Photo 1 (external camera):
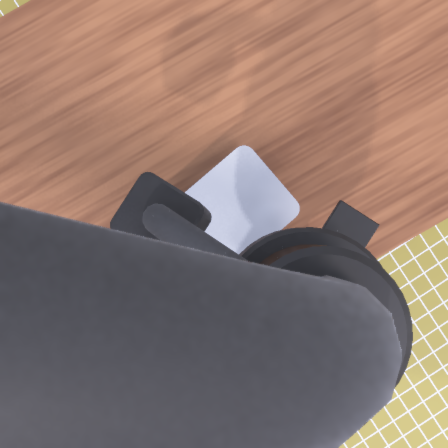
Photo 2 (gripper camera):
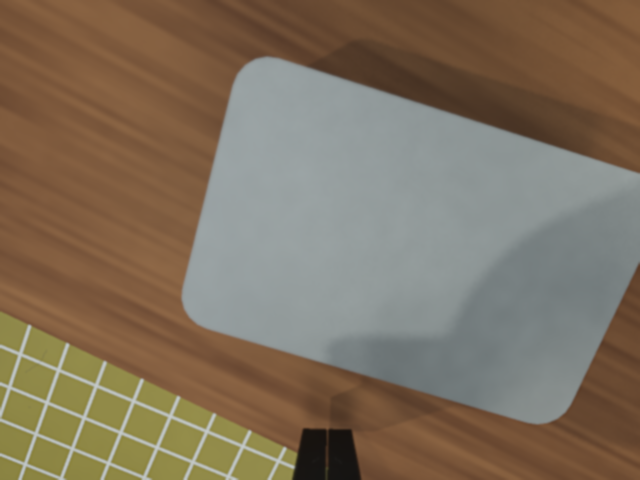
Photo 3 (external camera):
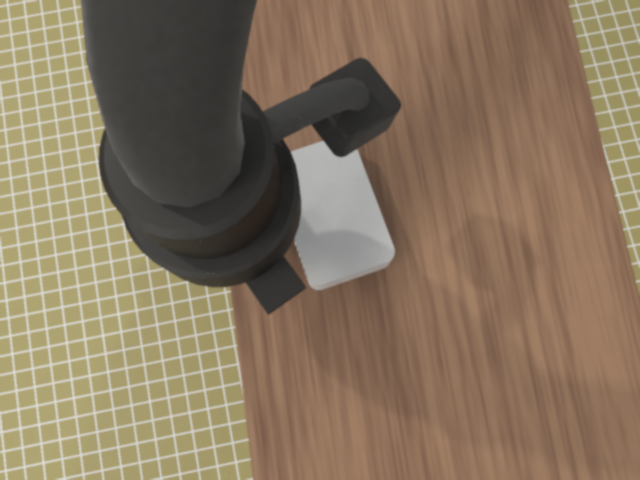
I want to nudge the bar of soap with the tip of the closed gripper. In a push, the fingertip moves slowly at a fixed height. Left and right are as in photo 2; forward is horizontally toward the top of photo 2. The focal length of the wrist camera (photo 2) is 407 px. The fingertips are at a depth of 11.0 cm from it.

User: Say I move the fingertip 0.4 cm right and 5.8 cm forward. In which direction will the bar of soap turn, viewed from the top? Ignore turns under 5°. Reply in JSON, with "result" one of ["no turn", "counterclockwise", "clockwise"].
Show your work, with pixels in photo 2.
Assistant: The push goes from (327, 446) to (345, 234).
In photo 2, it goes mostly up.
The center of mass is at (402, 242).
The push's line passes left of the center of mass.
Pushing up, left of the center of mass, turns it clockwise.
Answer: {"result": "clockwise"}

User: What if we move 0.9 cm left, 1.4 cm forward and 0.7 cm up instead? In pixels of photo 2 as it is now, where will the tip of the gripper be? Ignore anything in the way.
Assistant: (291, 415)

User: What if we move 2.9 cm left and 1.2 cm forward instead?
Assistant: (219, 403)
